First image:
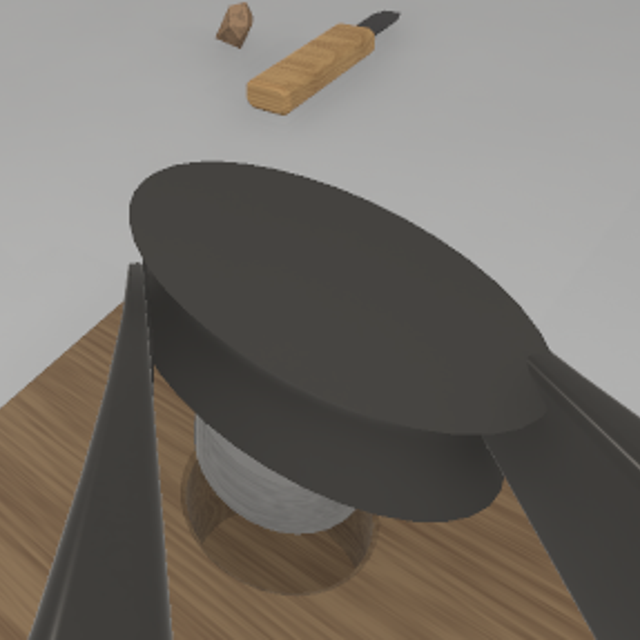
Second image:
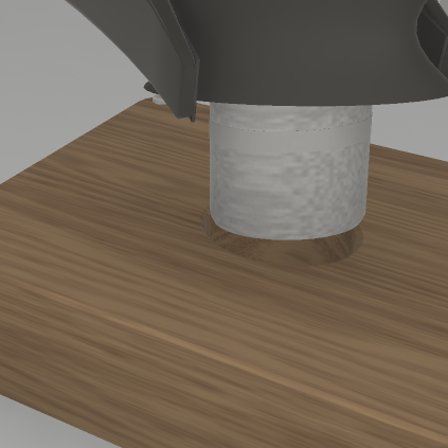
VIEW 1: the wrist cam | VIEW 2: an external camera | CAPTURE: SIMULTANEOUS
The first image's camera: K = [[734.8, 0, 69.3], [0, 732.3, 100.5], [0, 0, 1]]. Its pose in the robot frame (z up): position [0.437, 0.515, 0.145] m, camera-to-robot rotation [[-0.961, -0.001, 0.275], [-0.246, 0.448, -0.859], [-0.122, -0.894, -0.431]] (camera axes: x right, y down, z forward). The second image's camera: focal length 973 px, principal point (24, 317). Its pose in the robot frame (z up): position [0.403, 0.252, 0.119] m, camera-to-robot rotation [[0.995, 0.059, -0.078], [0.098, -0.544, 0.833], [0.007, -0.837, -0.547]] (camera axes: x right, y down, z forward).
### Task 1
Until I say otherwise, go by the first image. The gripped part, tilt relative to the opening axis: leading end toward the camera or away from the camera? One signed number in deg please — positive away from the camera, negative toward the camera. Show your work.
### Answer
If it were straight, the gripped part would be seen about 39° from end-on
It's seen about 30° from end-on
Its top leans 39 - 30 = 9° toward the camera, so its leading end points away from the camera
Final answer: 9

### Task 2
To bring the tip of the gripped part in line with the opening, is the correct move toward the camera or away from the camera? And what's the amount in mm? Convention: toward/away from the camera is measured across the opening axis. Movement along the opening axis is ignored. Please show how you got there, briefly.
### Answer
The first image: leading end at (279, 447), opening at (276, 496)
The second image: leading end at (286, 217), opening at (280, 226)
Let g be the gap along the axis, d the offset away from the first image's camera, and s the offset to the right in the first image
s ≈ 0.4 mm
In the first image it looks 7.6 mm out along the axis: 0.59 g + 0.81 d = 7.6
In the second image it looks 1.9 mm out along the axis: 0.89 g - 0.44 d - 0.09 s = 1.9
Solving: g = 5.0 mm, d = 5.7 mm
Final answer: 5.7 mm toward

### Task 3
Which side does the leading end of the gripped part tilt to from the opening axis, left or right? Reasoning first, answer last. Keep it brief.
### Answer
Leading end at (279, 447)
30 mm back along its center line: (300, 342)
If it were straight, that would be at (279, 313)
The difference has a component of 20.8 px right
At about 6.95 px/mm, that's 20.8 / 6.95 = 3.0 mm
Its top leans asin(3.0 / 30) = 6° that way, so its leading end points left
Final answer: left
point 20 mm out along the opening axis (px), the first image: (276, 412)
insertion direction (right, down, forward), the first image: [0.12, 0.89, 0.43]
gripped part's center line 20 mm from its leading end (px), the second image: (289, 113)
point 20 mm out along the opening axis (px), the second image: (296, 133)
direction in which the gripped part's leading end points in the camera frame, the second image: [0.08, 0.92, 0.39]
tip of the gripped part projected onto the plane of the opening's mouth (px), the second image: (282, 240)
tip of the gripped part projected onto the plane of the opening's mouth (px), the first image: (279, 467)

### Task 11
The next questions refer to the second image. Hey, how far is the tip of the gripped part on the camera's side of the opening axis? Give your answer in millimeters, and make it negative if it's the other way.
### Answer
5.7
